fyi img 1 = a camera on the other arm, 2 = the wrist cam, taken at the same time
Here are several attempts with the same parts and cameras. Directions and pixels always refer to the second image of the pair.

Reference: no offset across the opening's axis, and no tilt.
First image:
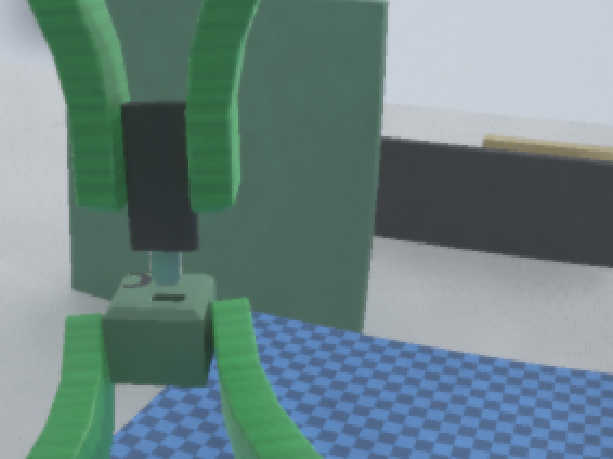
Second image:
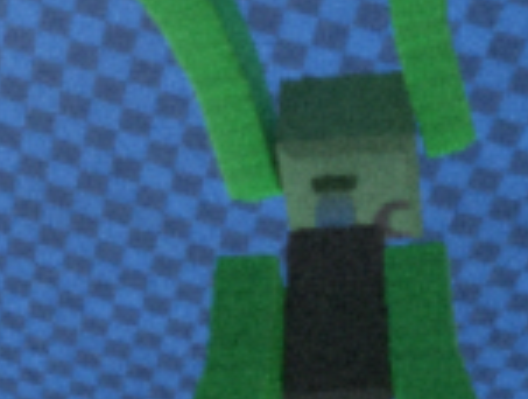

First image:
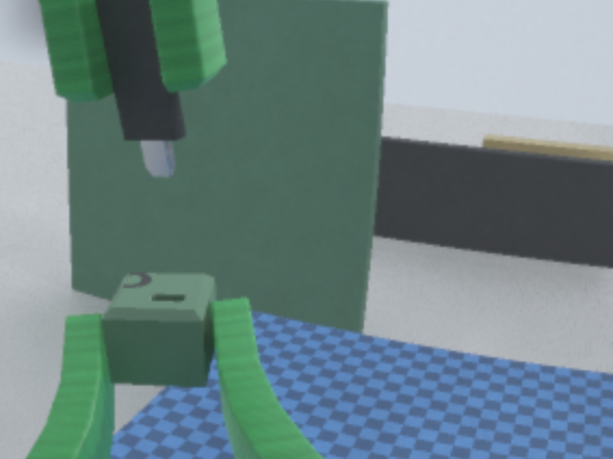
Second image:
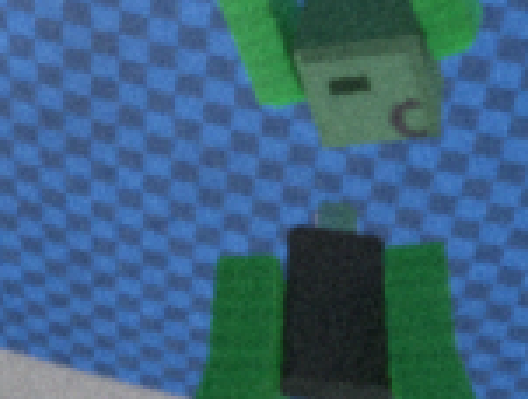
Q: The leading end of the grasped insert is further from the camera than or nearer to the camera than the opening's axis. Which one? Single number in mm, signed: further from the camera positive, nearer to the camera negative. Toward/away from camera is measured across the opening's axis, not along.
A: 1.9
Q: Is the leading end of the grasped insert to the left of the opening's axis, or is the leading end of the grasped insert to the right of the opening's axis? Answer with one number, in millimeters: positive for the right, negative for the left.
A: 0.6
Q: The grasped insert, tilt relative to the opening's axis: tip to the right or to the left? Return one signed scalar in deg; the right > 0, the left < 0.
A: -5.0
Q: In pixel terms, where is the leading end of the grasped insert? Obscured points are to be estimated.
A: (335, 205)

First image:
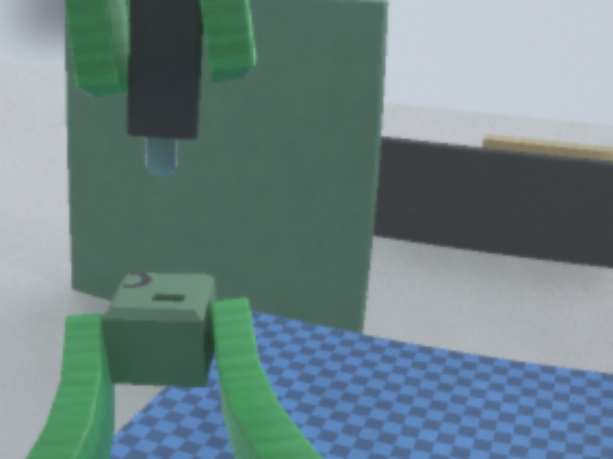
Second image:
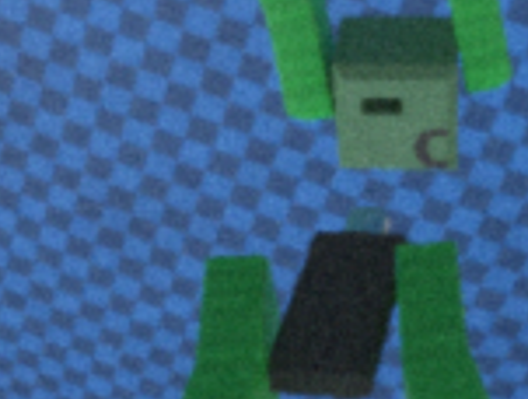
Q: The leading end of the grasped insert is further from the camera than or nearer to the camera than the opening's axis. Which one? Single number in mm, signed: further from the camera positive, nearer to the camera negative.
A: 0.3
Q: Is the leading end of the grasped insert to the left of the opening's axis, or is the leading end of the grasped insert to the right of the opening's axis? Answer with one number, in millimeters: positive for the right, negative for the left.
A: 0.0
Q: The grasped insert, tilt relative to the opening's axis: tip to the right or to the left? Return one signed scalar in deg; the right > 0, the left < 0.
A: 6.6
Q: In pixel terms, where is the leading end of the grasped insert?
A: (371, 211)
